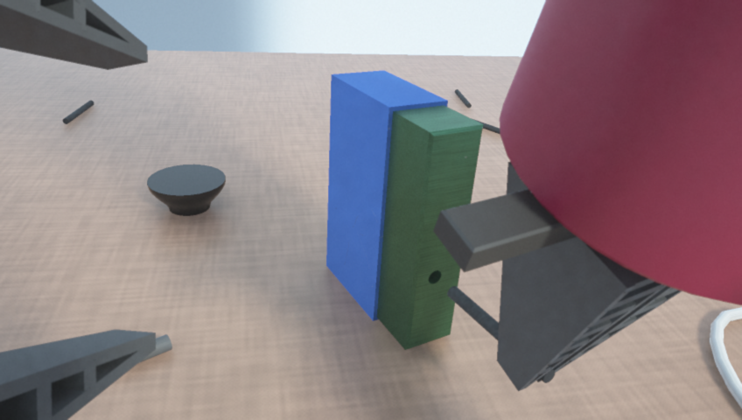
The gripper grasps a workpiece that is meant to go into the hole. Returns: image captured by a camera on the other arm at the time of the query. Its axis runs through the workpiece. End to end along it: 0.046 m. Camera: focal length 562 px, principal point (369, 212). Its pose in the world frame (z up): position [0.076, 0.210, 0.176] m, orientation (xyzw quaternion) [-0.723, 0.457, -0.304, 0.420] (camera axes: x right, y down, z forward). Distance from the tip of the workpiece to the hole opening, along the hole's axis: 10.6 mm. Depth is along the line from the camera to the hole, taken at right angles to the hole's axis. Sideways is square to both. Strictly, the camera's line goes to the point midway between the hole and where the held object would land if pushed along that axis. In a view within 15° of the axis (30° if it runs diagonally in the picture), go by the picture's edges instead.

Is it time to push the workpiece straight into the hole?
Yes. It's lined up and straight, so slide it straight in.
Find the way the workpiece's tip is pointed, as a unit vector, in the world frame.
[0.61, 0.79, -0.02]
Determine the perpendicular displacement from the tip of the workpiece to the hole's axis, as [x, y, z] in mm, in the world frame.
[0.0, 0.0, -0.7]
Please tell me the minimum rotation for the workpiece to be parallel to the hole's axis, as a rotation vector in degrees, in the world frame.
[1, -1, 0]
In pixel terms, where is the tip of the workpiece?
(452, 291)
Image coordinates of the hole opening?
(434, 277)
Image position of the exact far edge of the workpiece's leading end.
(455, 294)
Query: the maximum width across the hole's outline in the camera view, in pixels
16
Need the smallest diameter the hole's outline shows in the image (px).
10
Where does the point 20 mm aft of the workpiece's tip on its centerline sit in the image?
(490, 324)
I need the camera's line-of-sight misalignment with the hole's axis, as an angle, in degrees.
50
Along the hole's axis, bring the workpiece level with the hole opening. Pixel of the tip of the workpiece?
(435, 275)
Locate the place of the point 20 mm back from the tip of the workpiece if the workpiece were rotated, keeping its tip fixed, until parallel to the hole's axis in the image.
(490, 325)
